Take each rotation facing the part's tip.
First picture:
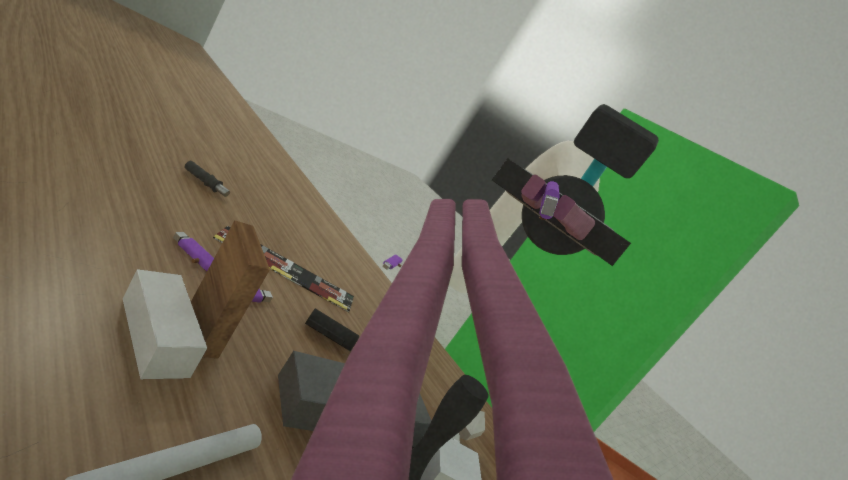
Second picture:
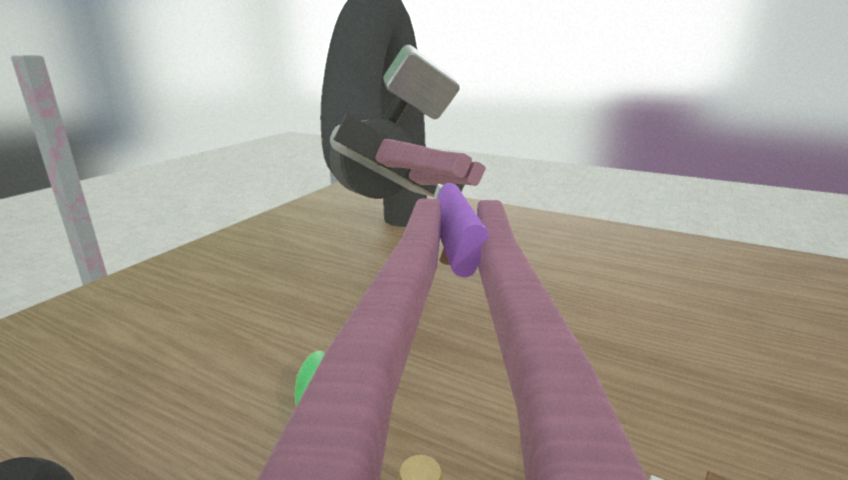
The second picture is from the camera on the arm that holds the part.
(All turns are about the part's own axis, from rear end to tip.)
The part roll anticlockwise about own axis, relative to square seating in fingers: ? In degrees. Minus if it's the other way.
18
